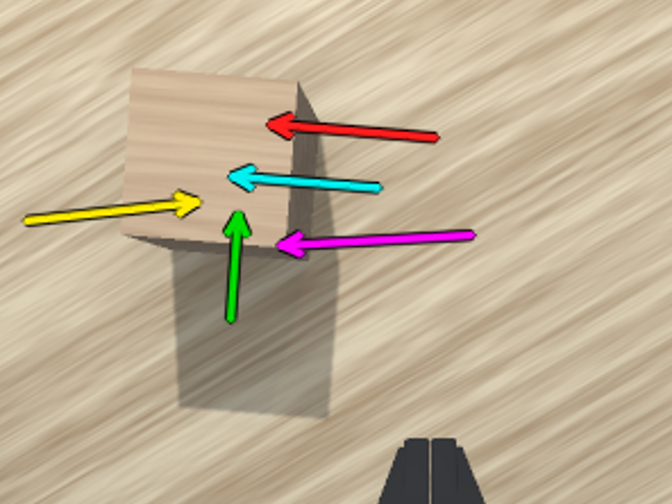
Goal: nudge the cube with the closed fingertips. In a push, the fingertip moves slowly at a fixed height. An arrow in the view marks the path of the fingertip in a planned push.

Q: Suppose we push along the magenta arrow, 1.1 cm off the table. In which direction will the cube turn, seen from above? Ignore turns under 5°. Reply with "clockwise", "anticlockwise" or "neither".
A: clockwise
